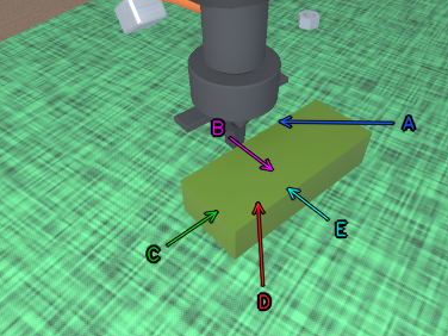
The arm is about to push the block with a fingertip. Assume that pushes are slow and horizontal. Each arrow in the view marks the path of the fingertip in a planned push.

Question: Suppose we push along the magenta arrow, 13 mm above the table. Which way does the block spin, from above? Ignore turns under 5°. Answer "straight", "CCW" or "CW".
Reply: straight
